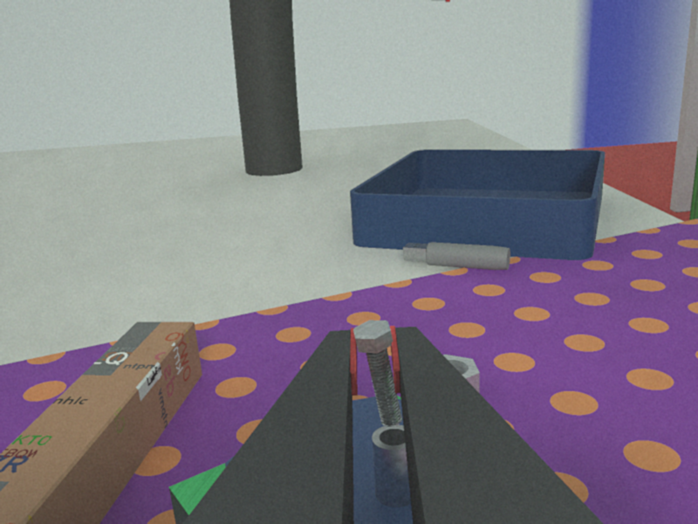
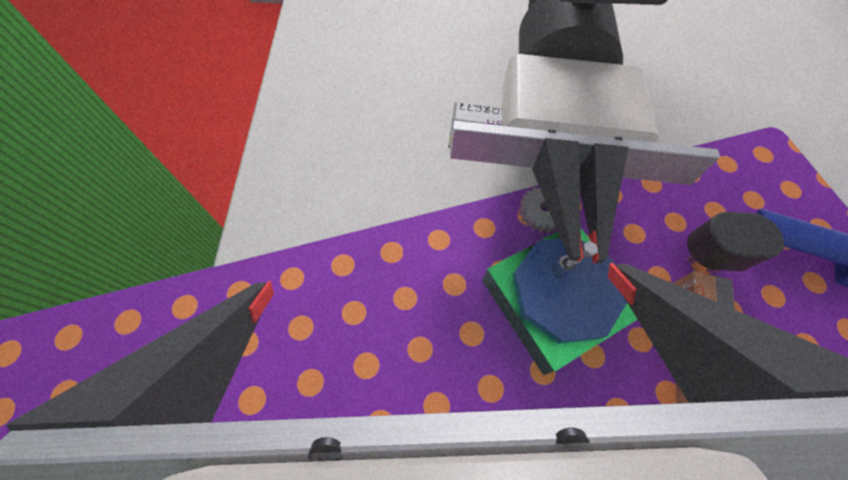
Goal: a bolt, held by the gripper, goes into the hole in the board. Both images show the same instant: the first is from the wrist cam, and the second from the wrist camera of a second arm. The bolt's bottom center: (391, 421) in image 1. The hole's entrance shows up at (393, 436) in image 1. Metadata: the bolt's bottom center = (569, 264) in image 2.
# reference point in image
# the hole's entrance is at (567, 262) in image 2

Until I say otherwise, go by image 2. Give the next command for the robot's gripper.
Swing the bolt's top 8.5 degrees left, pivoting on its bottom. Shift the bolt 0.0016 m up in the image. Then slide it straight in.
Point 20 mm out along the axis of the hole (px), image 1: (389, 338)
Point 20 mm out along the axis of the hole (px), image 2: (583, 246)
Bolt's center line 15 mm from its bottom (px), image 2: (586, 251)
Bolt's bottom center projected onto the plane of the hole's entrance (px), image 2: (568, 265)
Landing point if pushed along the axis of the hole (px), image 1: (392, 432)
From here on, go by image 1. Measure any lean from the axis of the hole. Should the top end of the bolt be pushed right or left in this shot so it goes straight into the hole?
Right.
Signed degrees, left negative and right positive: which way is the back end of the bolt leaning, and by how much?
-8.3°
